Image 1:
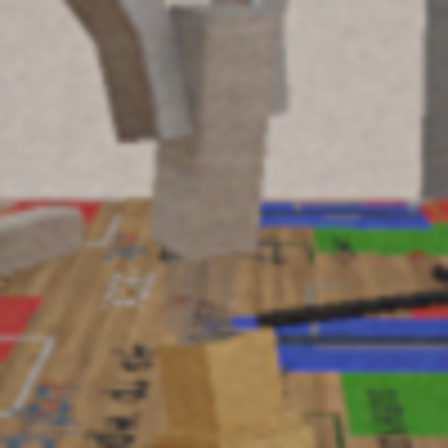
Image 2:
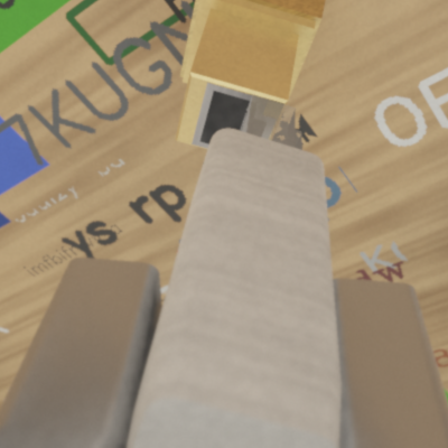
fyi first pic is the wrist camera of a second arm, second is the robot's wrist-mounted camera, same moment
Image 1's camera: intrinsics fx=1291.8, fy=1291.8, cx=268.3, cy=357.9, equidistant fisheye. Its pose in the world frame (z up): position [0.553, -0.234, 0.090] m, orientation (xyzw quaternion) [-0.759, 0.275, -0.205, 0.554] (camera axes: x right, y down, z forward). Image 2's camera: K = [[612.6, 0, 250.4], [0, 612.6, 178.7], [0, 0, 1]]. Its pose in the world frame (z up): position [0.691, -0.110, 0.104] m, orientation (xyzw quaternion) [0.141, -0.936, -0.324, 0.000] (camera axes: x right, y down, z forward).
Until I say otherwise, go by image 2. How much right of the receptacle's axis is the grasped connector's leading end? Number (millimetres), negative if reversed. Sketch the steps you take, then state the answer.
Tip at (261, 134), receptacle at (228, 123)
Gap along the axis ≈ 2.5 mm
Pushed straight in, it lands at (264, 122)
Its miss has a component of 35.1 px right
Scale that way ≈ 6.47 px/mm
Offset = 35.1 / 6.47 = 5.4 mm
Answer: 5.4
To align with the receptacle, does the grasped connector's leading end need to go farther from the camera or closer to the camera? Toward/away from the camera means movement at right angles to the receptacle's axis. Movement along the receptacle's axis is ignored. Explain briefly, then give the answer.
Image 2: tip at (261, 134), receptacle at (228, 123)
Image 1: tip at (196, 326), receptacle at (214, 335)
Let g be the gap along the axis, d the offset away from image 2's camera, and s the offset to the right in image 2
s ≈ 5.4 mm
In image 2 it looks 0.4 mm out along the axis: 0.73 g + 0.68 d - 0.03 s = 0.4
In image 1 it looks 2.0 mm out along the axis: 1.0 g + 0.07 d - 0.06 s = 2.0
Solving: g = 2.5 mm, d = -1.8 mm
Answer: Farther
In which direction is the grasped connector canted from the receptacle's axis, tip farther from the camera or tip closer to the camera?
Farther
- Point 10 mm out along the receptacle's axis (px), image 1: (205, 280)
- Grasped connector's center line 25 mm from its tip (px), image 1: (207, 189)
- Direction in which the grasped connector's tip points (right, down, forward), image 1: [-0.09, 0.92, 0.39]
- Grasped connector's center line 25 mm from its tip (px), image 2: (251, 229)
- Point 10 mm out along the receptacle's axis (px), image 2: (216, 171)
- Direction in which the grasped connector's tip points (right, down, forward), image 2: [0.06, -0.50, 0.86]
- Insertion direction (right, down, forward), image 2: [0.15, -0.77, 0.62]
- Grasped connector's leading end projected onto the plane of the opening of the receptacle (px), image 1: (198, 341)
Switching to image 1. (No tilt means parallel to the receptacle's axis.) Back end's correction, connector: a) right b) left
b
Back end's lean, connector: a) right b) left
a
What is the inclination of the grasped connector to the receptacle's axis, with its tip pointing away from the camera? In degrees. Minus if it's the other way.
17
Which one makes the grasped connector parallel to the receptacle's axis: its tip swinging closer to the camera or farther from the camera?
Closer
